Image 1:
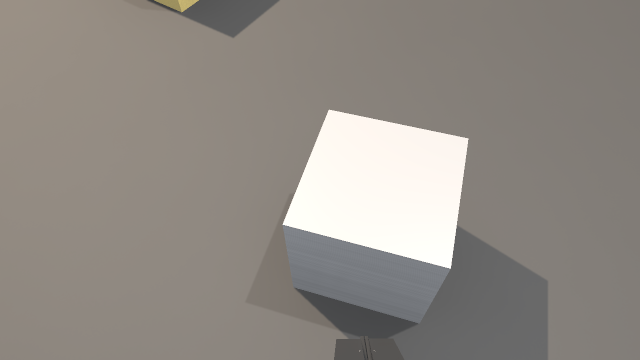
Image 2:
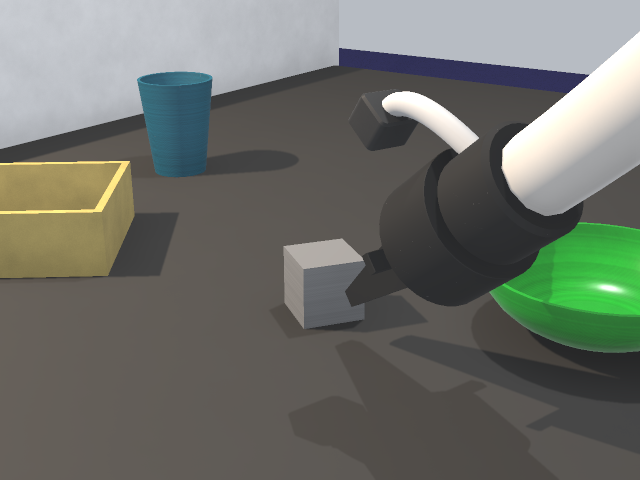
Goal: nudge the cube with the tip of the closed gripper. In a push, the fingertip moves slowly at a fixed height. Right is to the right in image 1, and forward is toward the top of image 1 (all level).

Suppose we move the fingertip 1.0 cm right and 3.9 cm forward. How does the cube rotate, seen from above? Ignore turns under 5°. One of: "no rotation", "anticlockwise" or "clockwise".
anticlockwise

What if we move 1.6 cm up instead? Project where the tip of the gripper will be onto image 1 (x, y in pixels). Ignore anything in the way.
(368, 337)

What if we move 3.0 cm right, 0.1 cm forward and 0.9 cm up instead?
(490, 341)

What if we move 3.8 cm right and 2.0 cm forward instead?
(493, 281)

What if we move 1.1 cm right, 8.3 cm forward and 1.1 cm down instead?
(378, 138)

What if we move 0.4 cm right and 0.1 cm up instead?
(378, 353)

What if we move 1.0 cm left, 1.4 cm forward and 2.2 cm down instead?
(325, 326)
